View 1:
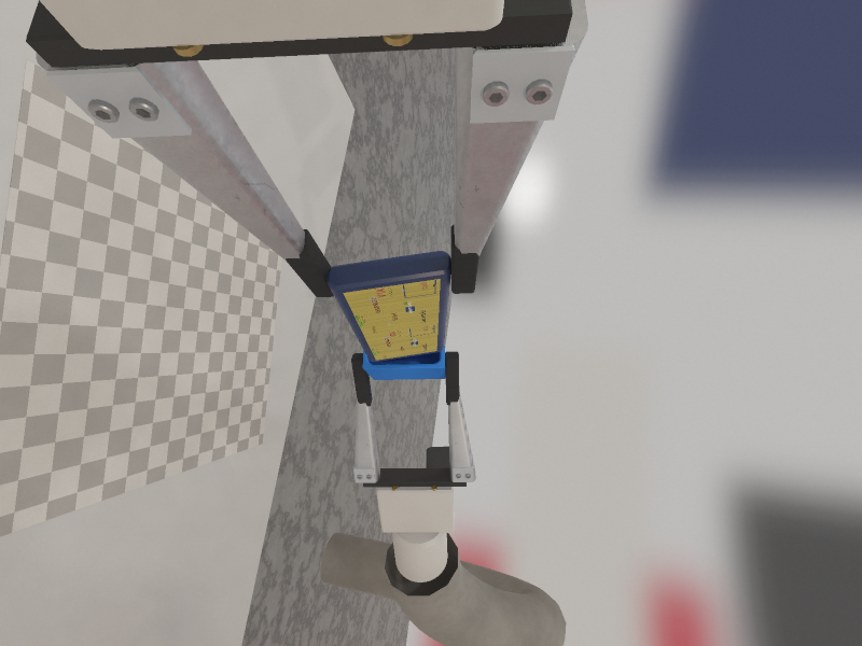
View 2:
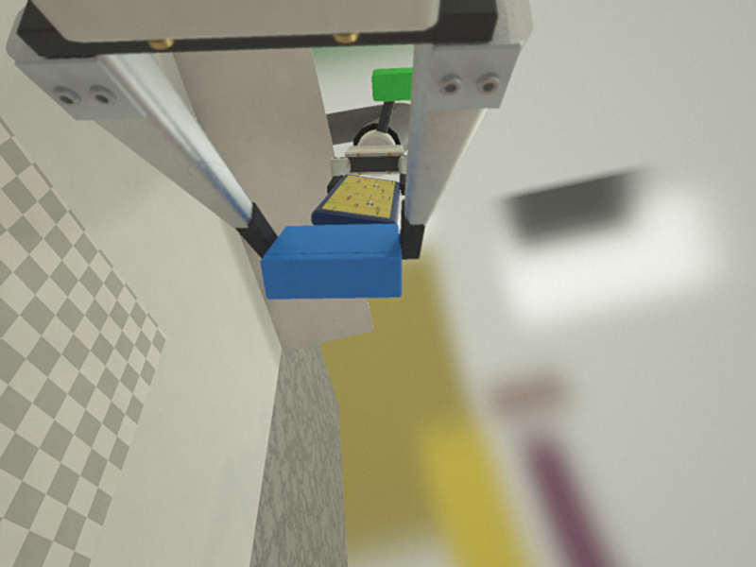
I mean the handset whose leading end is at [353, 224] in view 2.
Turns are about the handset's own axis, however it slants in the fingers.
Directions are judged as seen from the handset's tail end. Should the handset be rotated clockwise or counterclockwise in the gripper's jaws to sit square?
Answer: clockwise
